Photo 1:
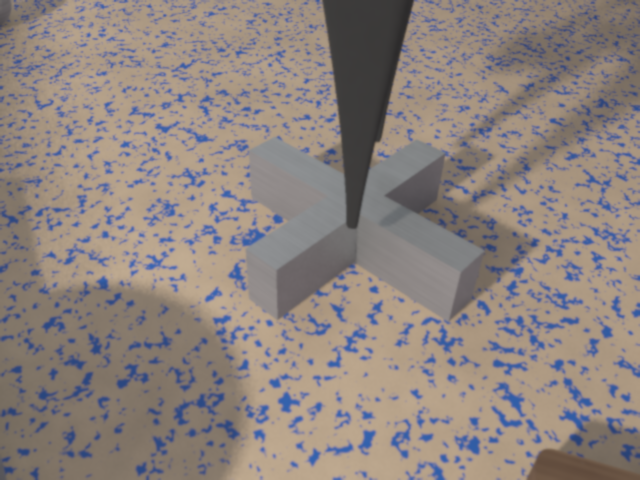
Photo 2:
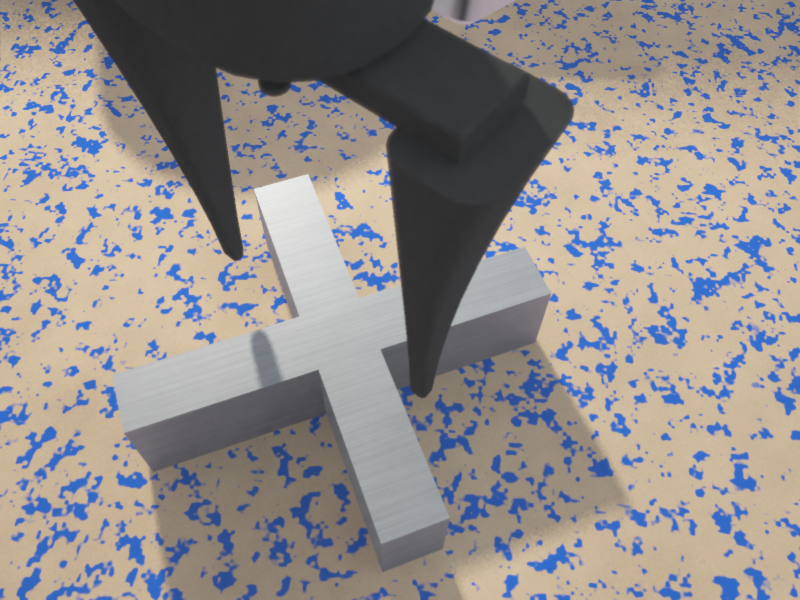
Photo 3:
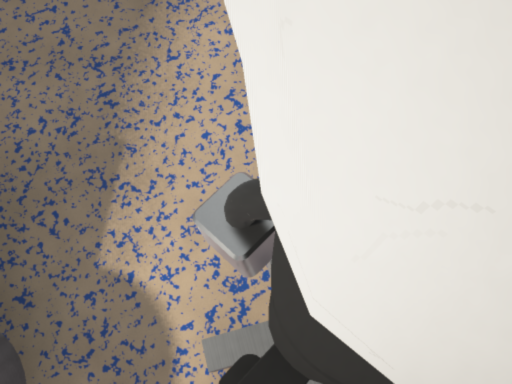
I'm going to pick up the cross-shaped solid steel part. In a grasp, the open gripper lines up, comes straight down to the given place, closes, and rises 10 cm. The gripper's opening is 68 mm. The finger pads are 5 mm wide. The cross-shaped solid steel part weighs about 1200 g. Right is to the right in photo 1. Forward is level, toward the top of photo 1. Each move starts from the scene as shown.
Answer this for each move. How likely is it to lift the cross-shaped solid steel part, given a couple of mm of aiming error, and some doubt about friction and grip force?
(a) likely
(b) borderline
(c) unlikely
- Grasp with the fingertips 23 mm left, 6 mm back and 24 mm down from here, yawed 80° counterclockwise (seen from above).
c
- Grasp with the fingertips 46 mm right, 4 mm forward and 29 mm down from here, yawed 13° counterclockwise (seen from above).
c
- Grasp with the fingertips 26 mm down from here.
a
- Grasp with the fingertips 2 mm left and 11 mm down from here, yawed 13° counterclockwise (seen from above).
b
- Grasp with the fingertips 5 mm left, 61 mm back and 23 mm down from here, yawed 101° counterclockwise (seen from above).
c
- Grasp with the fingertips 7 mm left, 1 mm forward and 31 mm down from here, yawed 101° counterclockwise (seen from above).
a
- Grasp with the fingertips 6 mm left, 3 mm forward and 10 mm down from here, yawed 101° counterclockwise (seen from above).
c
